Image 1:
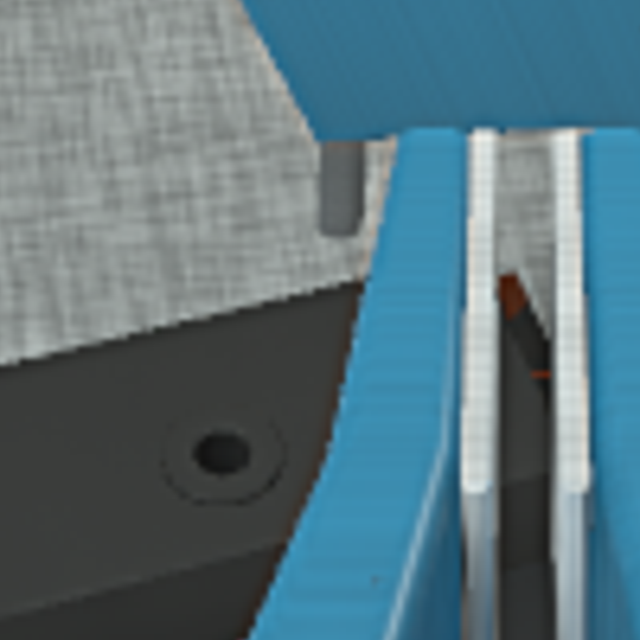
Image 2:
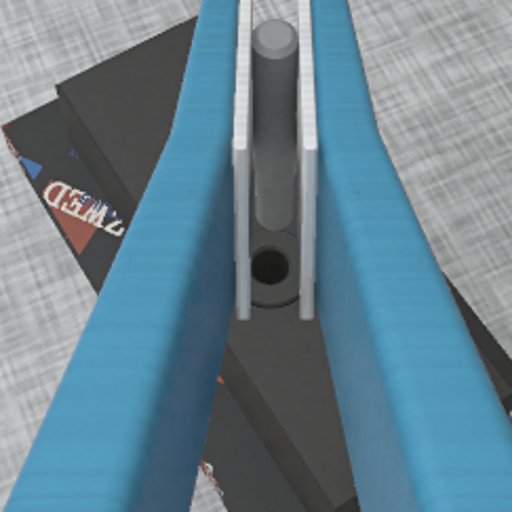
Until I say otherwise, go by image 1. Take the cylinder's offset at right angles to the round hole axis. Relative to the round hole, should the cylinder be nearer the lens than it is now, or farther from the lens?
Farther
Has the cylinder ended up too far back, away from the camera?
No
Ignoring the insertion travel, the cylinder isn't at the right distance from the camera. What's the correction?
Move it farther from the camera.
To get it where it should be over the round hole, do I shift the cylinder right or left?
left
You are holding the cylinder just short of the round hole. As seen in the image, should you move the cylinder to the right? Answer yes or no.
No
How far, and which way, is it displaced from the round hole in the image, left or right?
14.0 mm right
